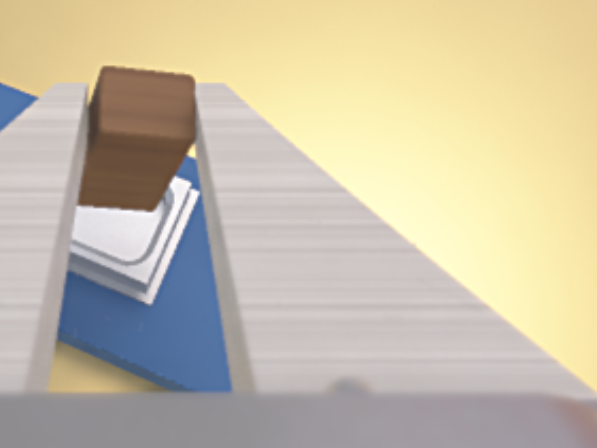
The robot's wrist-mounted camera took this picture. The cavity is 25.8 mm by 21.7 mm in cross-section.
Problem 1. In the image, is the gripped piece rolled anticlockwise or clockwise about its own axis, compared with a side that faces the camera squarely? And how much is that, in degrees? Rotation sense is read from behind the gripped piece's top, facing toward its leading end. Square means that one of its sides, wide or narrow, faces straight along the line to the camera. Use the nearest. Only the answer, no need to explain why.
21° anticlockwise

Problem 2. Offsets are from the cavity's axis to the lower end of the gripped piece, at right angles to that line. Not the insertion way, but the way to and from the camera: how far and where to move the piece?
8.6 mm farther from the camera

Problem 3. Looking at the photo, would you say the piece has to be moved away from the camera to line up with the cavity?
Yes

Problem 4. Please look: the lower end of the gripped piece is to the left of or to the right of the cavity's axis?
right

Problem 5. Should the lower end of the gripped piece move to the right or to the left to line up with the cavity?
left

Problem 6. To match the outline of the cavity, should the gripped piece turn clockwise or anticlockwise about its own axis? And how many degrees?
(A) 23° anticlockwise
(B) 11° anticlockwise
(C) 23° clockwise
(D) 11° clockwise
C

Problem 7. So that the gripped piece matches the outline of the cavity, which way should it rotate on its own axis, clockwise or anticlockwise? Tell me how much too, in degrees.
23° clockwise

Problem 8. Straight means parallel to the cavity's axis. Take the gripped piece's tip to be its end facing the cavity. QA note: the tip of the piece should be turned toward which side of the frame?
Right
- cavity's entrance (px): (109, 207)
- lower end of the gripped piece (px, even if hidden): (114, 178)
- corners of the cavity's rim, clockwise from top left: (82, 154), (172, 189), (139, 264), (45, 225)
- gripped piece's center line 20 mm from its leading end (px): (132, 138)
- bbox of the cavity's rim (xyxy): [45, 154, 172, 264]
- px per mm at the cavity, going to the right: 3.9
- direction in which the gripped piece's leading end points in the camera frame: [-0.20, 0.54, 0.82]
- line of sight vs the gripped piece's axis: 26°
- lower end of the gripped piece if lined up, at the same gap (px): (105, 144)
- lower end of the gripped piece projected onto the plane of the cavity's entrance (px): (117, 238)
